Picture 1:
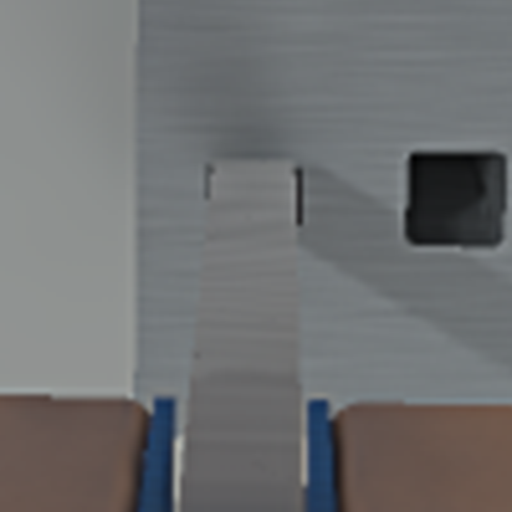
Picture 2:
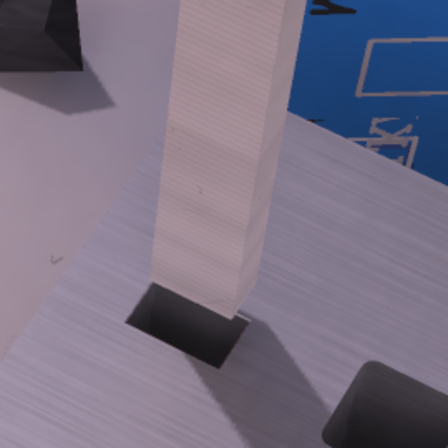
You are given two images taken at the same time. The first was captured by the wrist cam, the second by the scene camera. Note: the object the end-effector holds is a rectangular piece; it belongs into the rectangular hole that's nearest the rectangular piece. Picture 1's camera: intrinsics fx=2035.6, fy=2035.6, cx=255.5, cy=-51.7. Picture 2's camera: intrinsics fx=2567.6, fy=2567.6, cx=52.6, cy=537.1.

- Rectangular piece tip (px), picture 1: (253, 183)
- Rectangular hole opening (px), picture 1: (254, 195)
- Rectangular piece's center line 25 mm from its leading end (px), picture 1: (249, 291)
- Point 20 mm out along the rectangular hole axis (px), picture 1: (253, 272)
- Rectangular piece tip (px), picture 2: (202, 280)
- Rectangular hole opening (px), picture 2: (187, 321)
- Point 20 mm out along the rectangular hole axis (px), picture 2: (214, 165)
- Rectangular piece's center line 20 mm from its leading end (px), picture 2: (225, 122)
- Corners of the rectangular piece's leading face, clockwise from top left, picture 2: (174, 241), (256, 280), (231, 320), (149, 279)
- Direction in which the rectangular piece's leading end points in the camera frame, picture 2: [-0.03, 0.47, 0.88]
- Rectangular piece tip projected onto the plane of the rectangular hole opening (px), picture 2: (199, 302)
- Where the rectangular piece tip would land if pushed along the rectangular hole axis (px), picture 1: (253, 173)
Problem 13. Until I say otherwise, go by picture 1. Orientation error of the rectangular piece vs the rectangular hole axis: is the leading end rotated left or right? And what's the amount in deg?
0°
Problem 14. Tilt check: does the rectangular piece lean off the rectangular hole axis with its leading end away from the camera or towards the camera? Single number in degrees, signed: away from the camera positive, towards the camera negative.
-1
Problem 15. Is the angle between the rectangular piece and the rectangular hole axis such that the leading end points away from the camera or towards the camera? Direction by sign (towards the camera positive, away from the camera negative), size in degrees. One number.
1
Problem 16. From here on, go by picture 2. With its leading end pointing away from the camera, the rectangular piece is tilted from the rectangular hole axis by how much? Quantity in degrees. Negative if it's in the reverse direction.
1
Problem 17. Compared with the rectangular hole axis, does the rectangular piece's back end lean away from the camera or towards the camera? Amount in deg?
1° towards
